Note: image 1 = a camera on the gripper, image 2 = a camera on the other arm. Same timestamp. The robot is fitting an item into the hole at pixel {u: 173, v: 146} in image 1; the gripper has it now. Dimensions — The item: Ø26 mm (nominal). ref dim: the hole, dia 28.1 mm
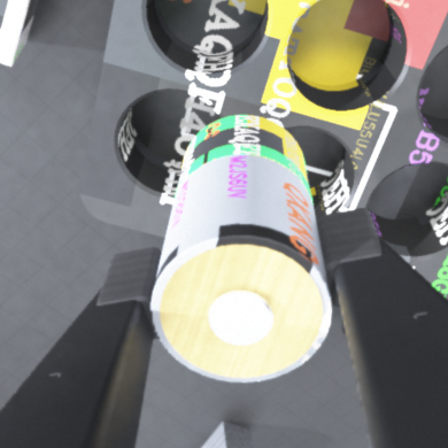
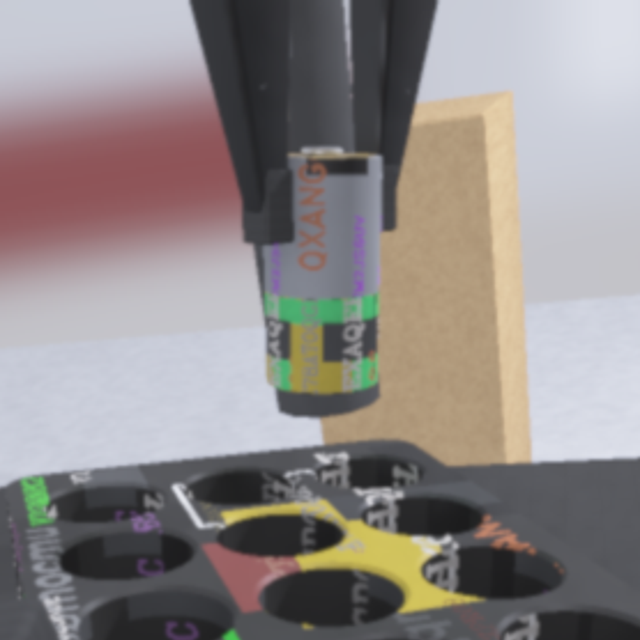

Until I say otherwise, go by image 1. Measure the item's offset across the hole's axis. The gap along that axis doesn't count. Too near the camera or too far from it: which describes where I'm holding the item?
Too near the camera.

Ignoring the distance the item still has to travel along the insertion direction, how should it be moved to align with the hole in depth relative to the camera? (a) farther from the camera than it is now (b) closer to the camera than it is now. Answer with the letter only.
a
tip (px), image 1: (243, 173)
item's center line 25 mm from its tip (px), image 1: (242, 230)
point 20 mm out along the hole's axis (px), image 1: (164, 180)
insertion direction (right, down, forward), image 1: [0.02, -0.49, 0.87]
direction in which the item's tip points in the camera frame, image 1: [0.03, -0.48, 0.87]
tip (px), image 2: (321, 381)
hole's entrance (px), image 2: (368, 470)
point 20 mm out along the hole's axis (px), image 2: (369, 394)
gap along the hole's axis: 26.9 mm
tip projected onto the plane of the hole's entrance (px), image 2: (322, 489)
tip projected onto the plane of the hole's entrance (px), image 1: (244, 128)

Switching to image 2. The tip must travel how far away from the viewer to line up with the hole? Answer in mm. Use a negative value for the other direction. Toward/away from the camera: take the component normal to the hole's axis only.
+14.6

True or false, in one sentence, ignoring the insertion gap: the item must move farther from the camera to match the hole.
True, it must move farther from the camera.

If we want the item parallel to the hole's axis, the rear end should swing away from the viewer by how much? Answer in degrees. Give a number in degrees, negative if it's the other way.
0
